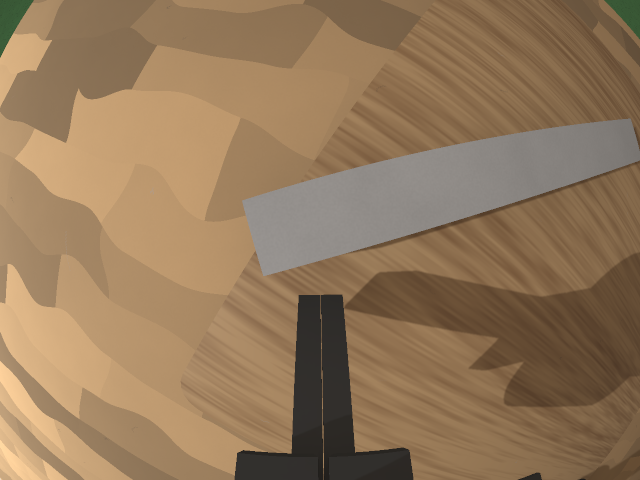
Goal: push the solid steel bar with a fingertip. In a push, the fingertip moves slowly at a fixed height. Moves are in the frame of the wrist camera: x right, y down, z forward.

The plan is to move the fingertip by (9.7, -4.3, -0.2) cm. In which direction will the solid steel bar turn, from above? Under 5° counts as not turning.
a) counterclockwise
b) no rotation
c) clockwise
b
